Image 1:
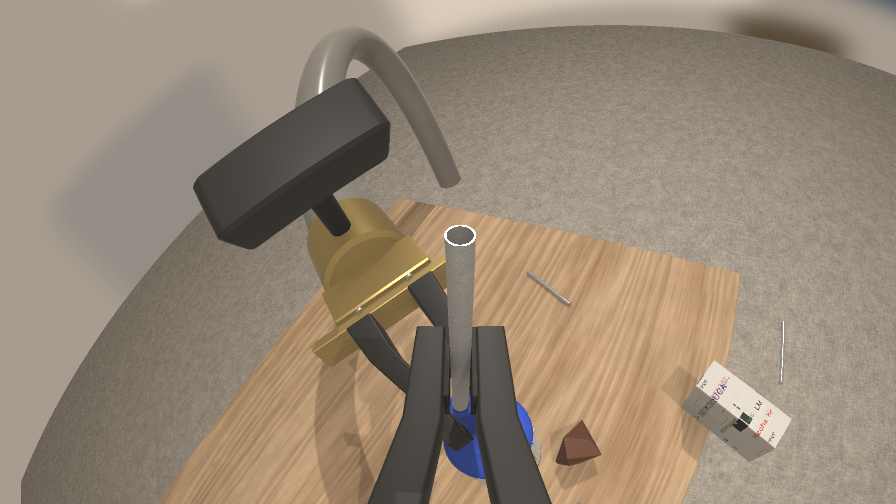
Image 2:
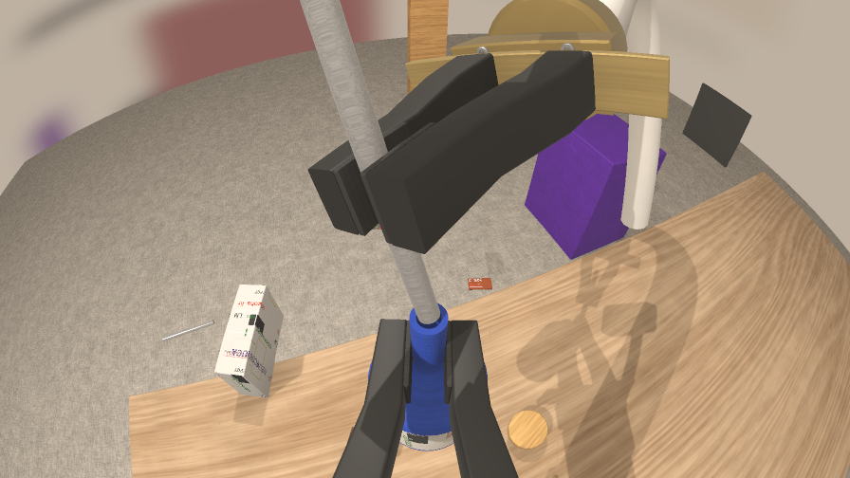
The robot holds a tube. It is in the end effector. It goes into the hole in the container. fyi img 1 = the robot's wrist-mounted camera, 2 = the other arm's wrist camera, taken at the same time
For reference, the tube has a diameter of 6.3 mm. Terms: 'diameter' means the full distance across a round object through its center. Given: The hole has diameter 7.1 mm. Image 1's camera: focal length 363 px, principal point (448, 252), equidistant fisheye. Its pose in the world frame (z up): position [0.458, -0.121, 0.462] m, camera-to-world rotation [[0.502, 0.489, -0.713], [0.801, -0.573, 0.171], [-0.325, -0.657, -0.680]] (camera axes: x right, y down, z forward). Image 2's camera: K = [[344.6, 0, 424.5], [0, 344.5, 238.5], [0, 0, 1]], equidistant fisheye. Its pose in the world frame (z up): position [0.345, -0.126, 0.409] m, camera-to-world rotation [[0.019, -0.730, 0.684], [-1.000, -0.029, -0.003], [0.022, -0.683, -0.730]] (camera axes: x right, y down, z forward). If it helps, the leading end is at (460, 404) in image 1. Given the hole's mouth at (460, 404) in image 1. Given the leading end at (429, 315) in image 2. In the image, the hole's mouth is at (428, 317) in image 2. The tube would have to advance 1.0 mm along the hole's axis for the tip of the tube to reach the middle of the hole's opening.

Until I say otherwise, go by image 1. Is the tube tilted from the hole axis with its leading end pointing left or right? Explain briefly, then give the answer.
Leading end at (460, 404)
50 mm back along its center line: (460, 342)
If it were straight, that would be at (412, 345)
The difference has a component of 46.7 px right
At about 3.31 px/mm, that's 46.7 / 3.31 = 14.1 mm
Its tail end leans asin(14.1 / 50) = 16° that way, so its leading end points left
=> Left
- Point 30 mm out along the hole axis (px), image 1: (435, 374)
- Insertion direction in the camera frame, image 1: [0.31, 0.67, 0.67]
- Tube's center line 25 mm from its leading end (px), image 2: (403, 246)
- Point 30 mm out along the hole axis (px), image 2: (429, 245)
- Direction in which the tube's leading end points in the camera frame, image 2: [0.24, 0.77, 0.60]
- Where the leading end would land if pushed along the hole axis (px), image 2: (429, 316)
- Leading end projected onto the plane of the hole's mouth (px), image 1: (461, 405)
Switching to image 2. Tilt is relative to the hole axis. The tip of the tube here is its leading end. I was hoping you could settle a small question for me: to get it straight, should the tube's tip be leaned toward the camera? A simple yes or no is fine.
No
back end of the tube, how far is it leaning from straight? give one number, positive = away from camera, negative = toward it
+9°
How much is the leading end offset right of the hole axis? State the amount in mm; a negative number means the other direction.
0.1
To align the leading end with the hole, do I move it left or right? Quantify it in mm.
0.1 mm left
